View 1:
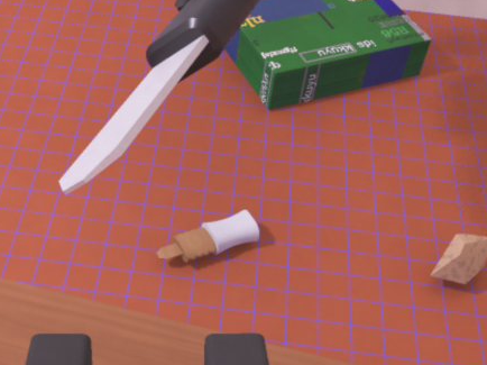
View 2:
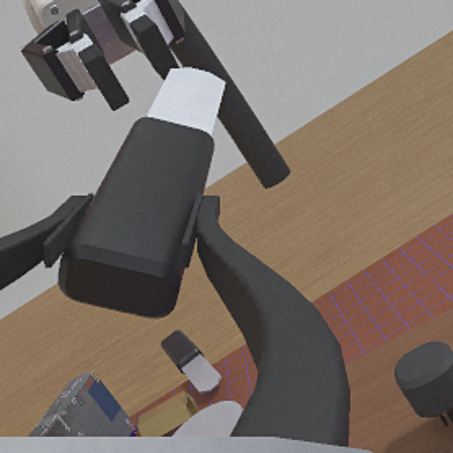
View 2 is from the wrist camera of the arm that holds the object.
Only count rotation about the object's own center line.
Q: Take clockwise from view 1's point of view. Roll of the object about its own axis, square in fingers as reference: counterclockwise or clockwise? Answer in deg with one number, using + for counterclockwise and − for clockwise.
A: 14.1
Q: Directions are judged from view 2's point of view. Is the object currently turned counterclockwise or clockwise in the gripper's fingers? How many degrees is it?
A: 14.1 degrees clockwise
